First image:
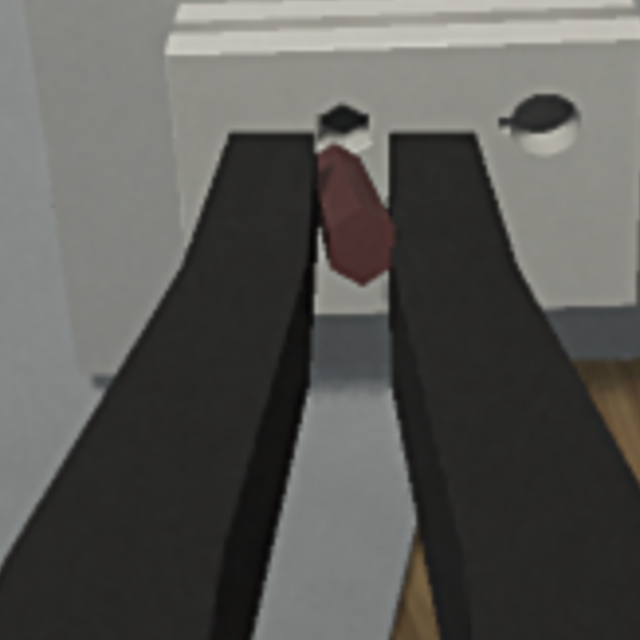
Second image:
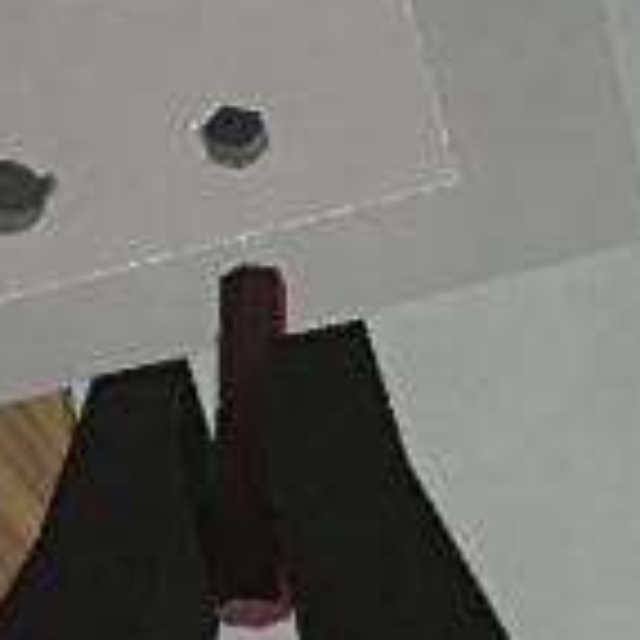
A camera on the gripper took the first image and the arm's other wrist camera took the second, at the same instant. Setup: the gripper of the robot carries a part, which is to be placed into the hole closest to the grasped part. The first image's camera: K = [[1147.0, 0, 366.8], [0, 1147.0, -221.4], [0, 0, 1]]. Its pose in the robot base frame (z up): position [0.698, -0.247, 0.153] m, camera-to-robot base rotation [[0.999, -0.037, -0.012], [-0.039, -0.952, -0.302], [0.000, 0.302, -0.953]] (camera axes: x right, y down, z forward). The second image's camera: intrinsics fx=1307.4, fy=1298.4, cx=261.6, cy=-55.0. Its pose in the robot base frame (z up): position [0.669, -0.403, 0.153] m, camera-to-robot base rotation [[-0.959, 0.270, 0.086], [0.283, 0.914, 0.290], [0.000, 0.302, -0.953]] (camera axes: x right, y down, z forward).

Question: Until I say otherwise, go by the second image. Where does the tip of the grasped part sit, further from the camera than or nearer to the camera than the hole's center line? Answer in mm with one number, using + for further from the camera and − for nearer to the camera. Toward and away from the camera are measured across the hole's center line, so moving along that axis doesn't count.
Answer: 7.0
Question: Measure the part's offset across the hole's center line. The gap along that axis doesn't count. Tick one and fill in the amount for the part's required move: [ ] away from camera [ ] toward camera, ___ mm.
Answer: Toward camera, 7.0 mm
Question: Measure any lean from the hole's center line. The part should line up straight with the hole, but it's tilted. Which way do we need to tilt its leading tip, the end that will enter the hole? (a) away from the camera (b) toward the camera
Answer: a
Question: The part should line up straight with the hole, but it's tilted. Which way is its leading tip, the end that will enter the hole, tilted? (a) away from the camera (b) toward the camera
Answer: b
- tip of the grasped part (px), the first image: (334, 172)
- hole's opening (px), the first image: (343, 131)
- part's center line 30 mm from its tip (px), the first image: (359, 240)
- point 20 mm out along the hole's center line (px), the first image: (339, 229)
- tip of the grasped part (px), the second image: (253, 281)
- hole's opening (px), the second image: (233, 136)
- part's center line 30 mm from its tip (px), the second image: (250, 586)
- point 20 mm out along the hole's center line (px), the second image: (228, 224)
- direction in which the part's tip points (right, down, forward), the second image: [0.00, -0.68, 0.73]
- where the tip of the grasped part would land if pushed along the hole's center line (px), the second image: (254, 191)
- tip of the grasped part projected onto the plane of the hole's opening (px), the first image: (338, 83)
